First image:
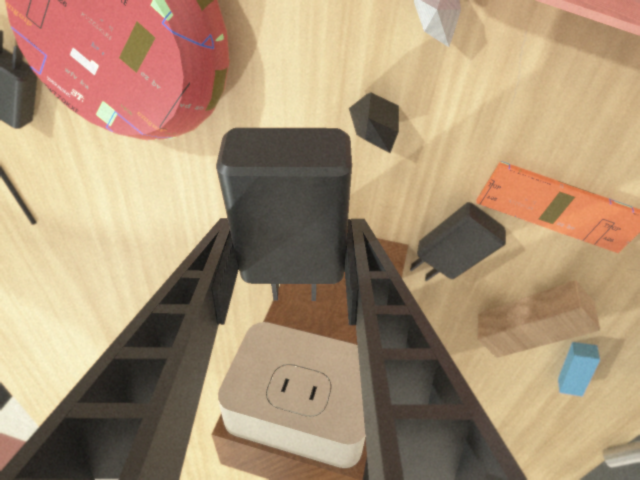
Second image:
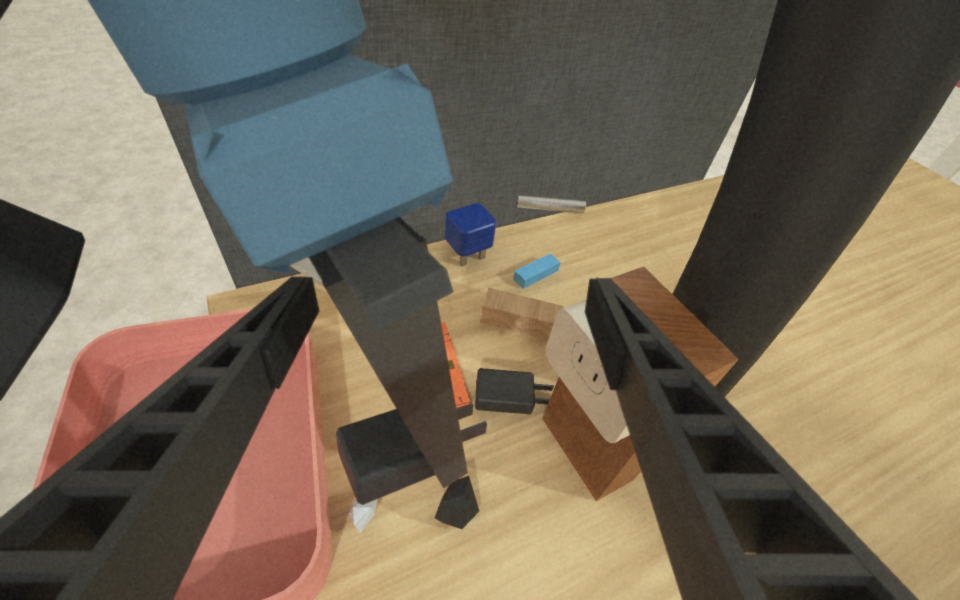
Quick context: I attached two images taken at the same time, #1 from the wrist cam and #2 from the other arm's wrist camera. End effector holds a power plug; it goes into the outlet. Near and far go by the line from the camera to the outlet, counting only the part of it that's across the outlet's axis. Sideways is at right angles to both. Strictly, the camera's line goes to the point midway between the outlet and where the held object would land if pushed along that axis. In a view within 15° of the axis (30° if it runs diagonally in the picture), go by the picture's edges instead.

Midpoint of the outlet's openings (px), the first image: (299, 389)
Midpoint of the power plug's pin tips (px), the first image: (295, 293)
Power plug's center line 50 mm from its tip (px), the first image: (287, 182)
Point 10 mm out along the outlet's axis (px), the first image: (298, 377)
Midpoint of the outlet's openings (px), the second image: (587, 368)
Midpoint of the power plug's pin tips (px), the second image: (479, 417)
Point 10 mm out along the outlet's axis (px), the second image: (572, 374)
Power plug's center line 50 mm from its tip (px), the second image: (373, 456)
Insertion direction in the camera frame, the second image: [0.88, -0.29, 0.37]
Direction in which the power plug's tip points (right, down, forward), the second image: [0.87, -0.20, 0.45]
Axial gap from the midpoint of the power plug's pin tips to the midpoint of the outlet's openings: 63.6 mm
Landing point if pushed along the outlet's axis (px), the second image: (589, 369)
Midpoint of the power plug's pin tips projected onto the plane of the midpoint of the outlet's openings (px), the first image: (296, 388)

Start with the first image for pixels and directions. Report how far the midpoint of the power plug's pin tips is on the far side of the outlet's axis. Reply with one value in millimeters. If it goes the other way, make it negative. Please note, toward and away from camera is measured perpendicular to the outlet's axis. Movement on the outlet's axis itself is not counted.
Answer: 0.2

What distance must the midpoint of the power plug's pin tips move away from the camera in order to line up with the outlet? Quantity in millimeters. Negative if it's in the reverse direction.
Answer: -0.2

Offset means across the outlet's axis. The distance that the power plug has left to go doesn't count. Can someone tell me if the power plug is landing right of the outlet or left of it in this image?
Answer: It's landing left of it.

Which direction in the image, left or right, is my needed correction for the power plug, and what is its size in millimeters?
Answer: Right, 1.1 mm

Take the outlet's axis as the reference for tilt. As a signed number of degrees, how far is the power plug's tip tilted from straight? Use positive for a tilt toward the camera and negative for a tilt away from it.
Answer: -7°

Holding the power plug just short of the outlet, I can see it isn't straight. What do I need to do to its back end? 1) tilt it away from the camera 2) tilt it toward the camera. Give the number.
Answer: 1

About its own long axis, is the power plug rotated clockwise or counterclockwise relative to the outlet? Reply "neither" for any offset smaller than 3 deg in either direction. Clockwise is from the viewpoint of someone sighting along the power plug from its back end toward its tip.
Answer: Counterclockwise

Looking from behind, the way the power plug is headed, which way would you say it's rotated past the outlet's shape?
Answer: Counterclockwise.

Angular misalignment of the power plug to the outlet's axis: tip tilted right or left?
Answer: Right

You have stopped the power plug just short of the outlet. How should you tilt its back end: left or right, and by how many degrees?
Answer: Right, 2°
